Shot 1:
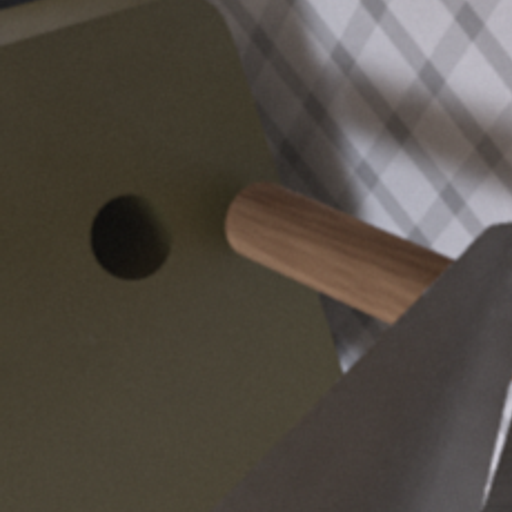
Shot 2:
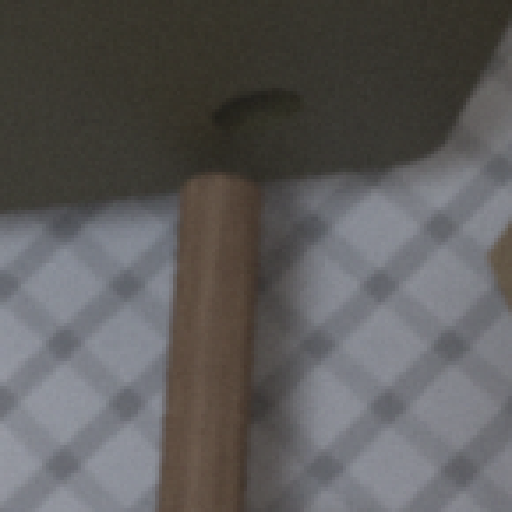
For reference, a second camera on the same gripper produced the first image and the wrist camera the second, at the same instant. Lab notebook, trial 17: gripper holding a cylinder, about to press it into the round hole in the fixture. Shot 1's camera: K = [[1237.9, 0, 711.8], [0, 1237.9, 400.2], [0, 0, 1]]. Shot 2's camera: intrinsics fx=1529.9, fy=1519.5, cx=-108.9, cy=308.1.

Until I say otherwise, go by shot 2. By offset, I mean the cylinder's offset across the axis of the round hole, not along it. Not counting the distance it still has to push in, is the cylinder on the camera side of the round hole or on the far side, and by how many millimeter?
On the far side, 14.2 mm.

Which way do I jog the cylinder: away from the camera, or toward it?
toward

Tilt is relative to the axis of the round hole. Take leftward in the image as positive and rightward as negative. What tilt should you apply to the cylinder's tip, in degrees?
11.7°
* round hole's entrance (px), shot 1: x=132, y=237
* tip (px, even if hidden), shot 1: x=254, y=217
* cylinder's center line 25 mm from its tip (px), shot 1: x=391, y=278
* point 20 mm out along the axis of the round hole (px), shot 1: x=231, y=256
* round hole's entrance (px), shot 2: x=258, y=110
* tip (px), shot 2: x=221, y=185
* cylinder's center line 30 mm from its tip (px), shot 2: x=206, y=417
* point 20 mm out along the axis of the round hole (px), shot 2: x=286, y=271
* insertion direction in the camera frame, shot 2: [-0.08, -0.94, 0.33]
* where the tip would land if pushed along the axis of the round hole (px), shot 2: x=218, y=166
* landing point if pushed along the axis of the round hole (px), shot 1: x=242, y=215

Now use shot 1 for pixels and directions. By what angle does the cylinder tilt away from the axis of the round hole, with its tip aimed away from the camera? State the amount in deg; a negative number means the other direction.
-6.0
